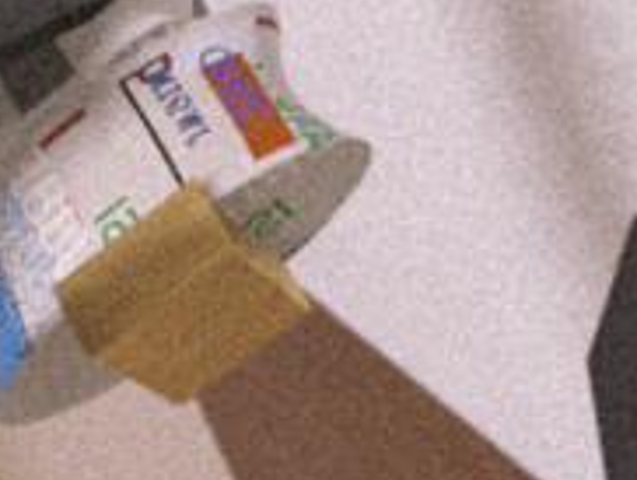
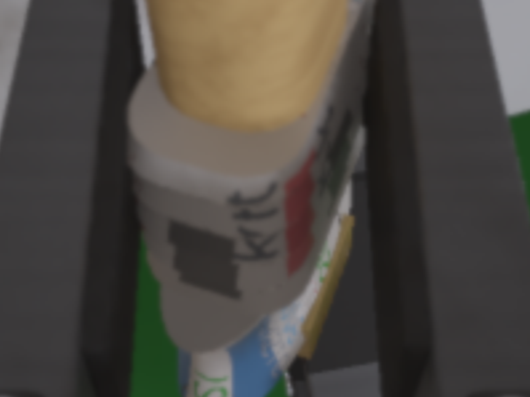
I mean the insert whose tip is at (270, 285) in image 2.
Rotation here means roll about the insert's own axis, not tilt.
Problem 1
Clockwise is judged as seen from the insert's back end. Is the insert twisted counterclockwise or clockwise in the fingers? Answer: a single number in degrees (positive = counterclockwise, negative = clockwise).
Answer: -20
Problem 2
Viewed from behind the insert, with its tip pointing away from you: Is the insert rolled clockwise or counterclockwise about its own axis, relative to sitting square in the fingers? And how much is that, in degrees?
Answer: 20° clockwise
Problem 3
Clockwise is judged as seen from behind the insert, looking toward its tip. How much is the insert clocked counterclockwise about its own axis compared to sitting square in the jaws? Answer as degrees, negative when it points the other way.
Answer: -20
